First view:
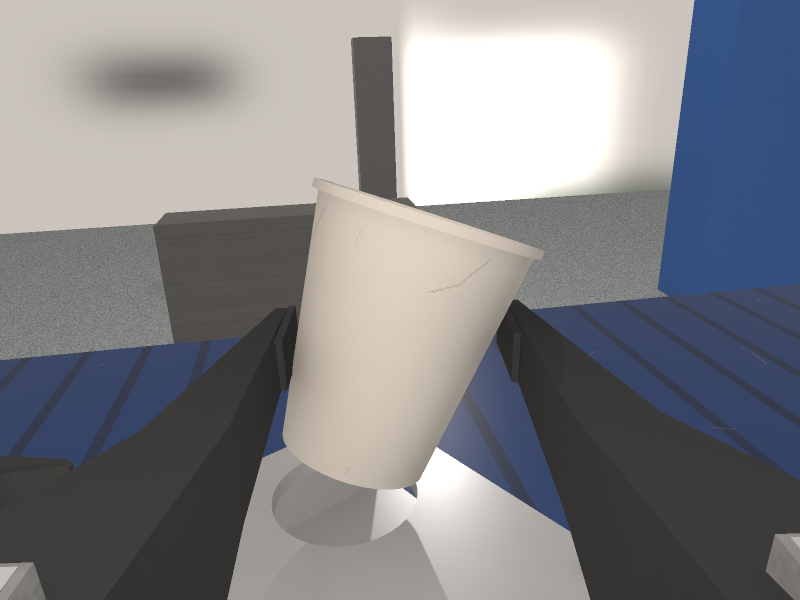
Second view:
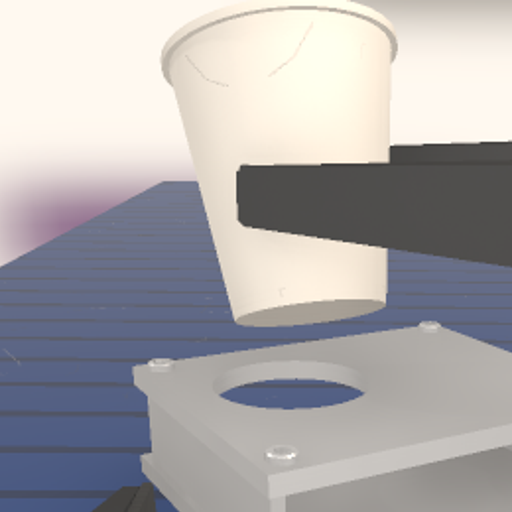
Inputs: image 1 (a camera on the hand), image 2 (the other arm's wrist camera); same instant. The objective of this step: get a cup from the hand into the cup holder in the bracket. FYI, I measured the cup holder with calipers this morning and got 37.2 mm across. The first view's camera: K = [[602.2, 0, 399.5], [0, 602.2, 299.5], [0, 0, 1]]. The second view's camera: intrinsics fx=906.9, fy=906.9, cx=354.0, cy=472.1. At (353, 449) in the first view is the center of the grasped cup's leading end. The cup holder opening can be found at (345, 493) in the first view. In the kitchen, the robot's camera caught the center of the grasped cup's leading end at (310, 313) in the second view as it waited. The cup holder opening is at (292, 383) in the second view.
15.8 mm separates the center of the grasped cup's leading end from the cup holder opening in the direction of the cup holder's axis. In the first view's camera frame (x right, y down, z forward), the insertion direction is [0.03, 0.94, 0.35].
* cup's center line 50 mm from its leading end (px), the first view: (417, 251)
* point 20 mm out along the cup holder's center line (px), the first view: (340, 426)
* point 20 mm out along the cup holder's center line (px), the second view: (290, 298)
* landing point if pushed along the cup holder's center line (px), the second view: (311, 379)
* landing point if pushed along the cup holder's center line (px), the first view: (357, 503)
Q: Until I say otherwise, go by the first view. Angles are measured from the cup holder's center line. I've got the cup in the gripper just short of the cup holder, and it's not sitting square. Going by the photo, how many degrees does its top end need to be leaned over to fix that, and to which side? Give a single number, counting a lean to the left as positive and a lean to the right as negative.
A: 21°
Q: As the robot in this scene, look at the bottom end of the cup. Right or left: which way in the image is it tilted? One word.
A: left
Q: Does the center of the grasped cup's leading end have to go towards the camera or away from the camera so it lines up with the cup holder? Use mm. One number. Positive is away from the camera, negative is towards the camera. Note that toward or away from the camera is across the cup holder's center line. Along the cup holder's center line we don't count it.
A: 4.3
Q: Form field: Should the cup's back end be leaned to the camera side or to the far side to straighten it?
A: The back end should be leaned 9° to the camera side.
